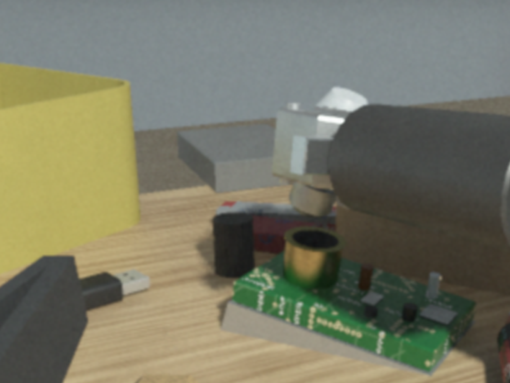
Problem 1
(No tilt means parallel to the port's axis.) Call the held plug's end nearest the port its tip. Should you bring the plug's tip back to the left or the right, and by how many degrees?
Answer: The right, 12°

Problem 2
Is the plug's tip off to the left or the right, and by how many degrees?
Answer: The left, 12°

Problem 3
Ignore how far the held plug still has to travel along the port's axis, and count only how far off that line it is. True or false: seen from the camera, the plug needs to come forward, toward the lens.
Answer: True

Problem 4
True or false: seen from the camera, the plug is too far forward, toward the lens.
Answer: False

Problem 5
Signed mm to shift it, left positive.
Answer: -4 mm

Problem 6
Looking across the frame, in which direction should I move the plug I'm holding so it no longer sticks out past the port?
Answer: To the right.

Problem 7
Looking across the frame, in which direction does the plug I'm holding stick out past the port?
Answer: To the left.
